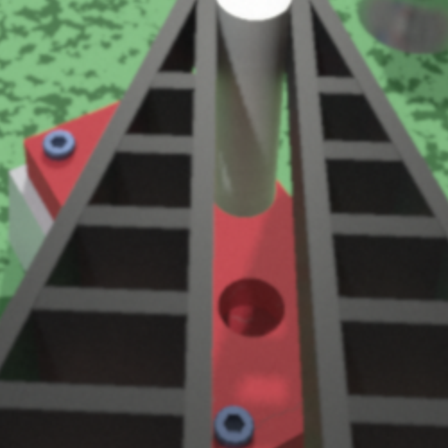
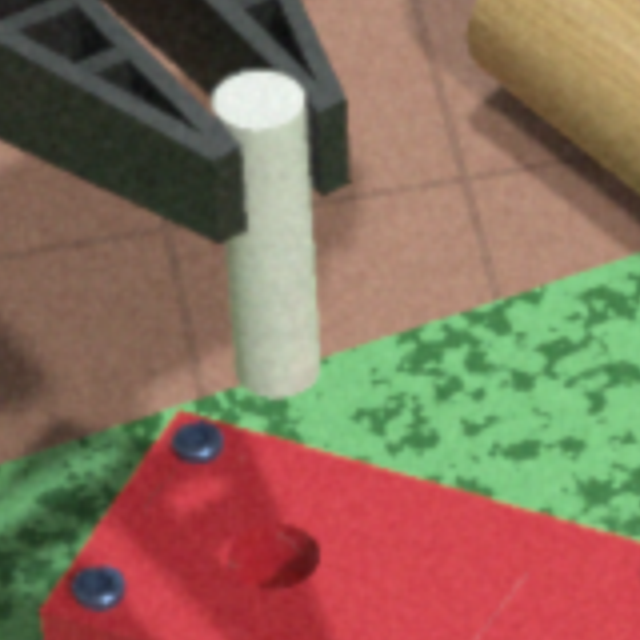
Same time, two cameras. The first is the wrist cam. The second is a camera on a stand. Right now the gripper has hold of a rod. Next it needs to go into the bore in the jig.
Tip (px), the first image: [242, 191]
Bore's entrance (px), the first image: [251, 306]
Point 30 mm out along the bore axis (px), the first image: [258, 195]
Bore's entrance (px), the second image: [274, 556]
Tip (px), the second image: [277, 368]
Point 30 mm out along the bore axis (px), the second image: [261, 384]
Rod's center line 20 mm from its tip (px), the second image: [269, 244]
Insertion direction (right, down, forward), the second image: [-0.05, 0.70, 0.71]
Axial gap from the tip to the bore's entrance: 31.0 mm
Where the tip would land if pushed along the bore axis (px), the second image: [290, 547]
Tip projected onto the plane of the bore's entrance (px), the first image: [236, 307]

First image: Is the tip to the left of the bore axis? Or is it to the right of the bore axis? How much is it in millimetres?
2.5 mm left

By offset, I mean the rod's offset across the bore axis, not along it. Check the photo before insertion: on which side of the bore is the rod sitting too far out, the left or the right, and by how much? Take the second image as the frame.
The right, 2.1 mm
